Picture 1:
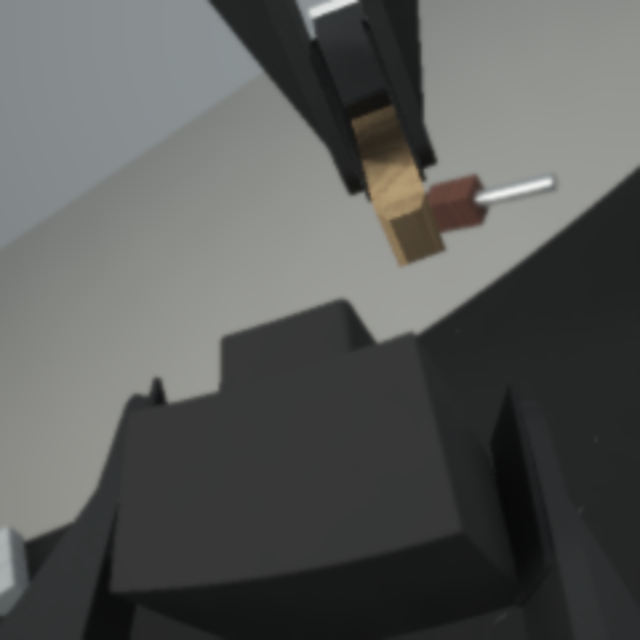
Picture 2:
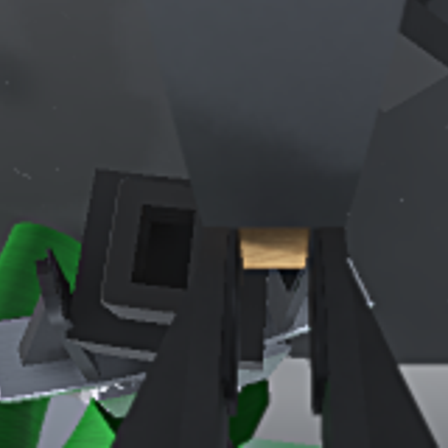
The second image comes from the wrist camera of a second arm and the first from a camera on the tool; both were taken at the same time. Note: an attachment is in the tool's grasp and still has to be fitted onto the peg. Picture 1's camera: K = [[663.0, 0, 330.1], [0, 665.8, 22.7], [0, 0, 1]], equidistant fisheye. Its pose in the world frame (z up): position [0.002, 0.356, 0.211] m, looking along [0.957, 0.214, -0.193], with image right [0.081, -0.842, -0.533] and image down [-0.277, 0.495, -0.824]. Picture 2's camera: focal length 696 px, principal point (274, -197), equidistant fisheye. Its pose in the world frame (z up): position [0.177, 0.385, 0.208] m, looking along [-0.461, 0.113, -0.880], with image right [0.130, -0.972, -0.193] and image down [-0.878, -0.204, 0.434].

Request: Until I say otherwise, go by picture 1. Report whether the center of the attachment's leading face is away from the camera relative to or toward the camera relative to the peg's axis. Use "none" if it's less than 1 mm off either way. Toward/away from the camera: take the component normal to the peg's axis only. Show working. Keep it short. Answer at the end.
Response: Picture 1: leading end at (317, 364), peg at (414, 237)
Picture 2: leading end at (163, 246), peg at (274, 227)
Let g be the gap along the axis, d the offset away from picture 1's camera, and s the offset to the right in picture 1
s ≈ -17.2 mm
In picture 1 it looks 13.2 mm out along the axis: 0.68 g + 0.73 d + 0.09 s = 13.2
In picture 2 it looks 3.8 mm out along the axis: 0.3 g - 0.94 d - 0.18 s = 3.8
Solving: g = 16.8 mm, d = 4.6 mm
Final answer: away
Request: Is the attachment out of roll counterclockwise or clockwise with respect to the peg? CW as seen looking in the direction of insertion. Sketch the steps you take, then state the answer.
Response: Across its leading end, its midline runs from (258, 381) to (378, 343)
Matched to the peg, that would run from (256, 379) to (379, 345)
So it's rolled about 3° counterclockwise
Final answer: counterclockwise
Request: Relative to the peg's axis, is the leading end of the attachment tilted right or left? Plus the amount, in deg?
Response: right, 1°
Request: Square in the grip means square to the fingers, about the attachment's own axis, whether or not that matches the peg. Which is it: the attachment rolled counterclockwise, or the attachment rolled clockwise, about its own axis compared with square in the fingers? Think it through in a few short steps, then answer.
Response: Across its leading end, its midline runs from (258, 381) to (378, 343)
Square in the fingers, that would run from (250, 367) to (382, 358)
So it's rolled about 23° counterclockwise
Final answer: counterclockwise
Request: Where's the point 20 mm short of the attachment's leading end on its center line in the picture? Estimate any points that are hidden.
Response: (331, 492)
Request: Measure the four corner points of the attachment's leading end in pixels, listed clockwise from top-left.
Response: (216, 336), (345, 294), (406, 384), (293, 418)
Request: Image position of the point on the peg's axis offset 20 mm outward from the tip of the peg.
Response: (444, 335)
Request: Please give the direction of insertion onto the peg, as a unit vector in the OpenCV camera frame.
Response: [-0.10, -0.38, 0.92]
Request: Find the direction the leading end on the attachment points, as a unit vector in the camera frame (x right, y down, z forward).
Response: [-0.10, -0.41, 0.91]
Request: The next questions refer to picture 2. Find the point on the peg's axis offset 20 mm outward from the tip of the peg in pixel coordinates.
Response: (274, 261)
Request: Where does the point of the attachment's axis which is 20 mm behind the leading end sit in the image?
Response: (176, 271)
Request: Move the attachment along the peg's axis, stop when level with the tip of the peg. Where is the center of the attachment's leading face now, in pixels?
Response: (148, 214)
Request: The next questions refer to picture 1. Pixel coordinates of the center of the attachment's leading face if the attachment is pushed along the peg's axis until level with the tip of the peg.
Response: (307, 280)
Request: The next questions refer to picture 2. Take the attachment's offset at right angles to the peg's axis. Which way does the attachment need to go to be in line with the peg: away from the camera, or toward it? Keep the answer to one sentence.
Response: It needs to go toward the camera.
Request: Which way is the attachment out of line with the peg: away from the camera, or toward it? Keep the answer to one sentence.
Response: It is out of line away from the camera.
